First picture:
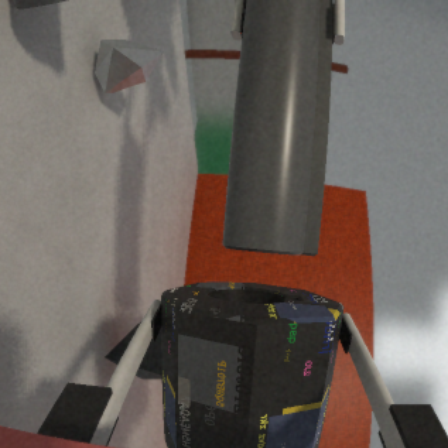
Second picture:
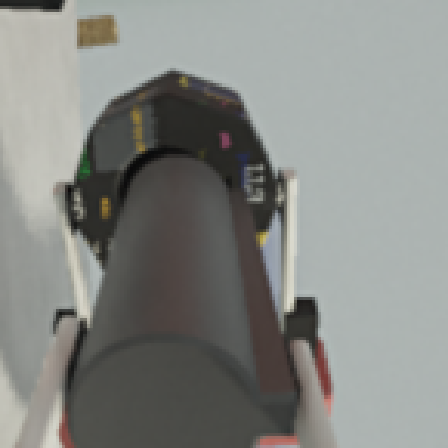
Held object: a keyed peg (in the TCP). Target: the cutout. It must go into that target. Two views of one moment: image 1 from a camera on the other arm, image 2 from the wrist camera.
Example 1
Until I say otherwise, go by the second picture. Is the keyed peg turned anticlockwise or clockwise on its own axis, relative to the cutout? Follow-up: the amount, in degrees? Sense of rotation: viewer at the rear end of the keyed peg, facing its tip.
0°
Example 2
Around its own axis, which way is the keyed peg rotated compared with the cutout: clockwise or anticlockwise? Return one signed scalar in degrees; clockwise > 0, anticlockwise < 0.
0
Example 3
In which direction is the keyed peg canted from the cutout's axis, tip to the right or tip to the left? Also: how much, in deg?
0°
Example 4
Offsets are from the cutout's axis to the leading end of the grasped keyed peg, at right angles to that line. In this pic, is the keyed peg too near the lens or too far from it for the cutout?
Too near
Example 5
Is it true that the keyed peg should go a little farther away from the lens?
Yes
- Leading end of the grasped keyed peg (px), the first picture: [262, 250]
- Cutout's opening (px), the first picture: [247, 294]
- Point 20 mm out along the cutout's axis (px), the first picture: [251, 247]
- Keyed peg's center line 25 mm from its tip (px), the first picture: [267, 192]
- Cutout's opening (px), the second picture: [165, 193]
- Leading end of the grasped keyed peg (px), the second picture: [177, 204]
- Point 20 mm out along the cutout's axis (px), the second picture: [163, 209]
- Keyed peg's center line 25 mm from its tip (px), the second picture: [176, 227]
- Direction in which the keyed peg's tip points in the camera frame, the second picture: [0.02, -0.52, 0.85]
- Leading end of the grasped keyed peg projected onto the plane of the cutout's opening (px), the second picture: [179, 189]
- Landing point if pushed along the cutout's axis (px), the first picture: [259, 294]
